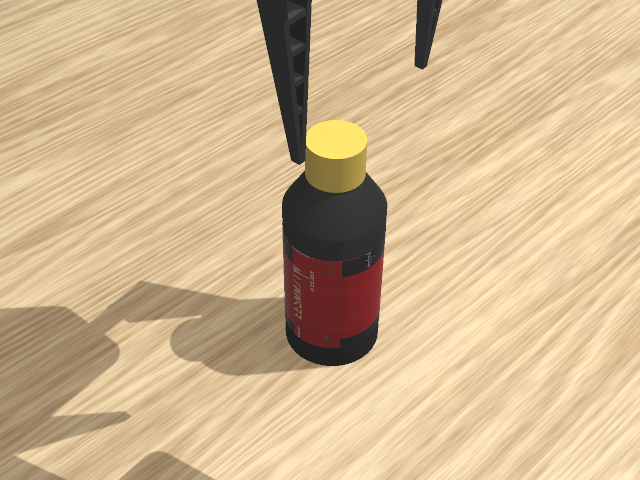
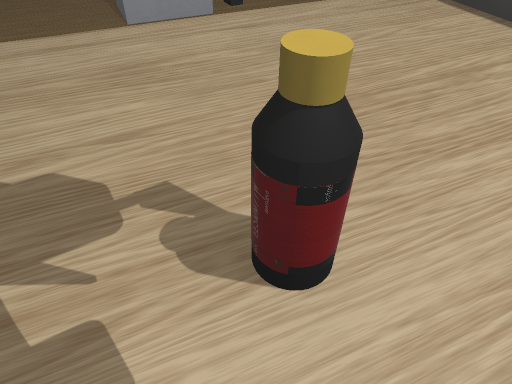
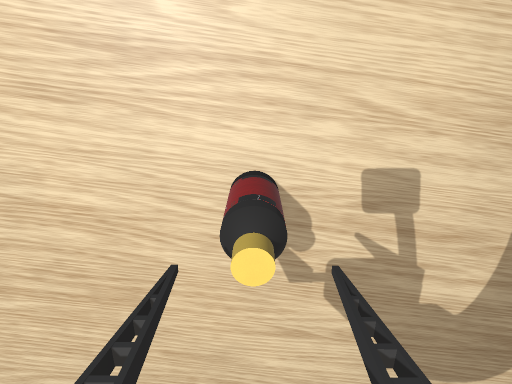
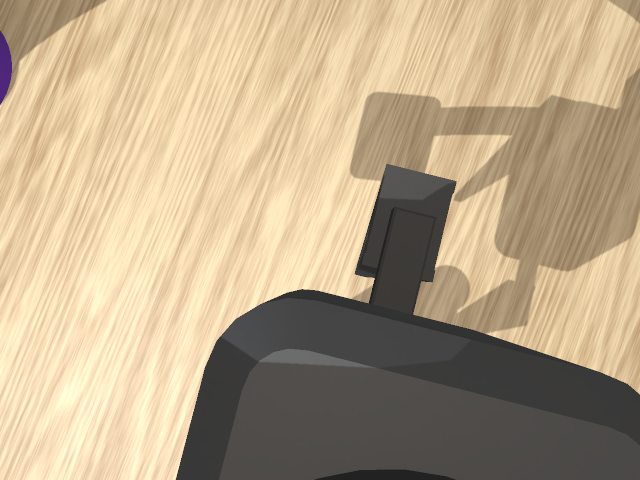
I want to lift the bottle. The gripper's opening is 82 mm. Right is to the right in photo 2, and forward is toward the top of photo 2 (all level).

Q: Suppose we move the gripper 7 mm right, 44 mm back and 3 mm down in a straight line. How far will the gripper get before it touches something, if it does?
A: All the way
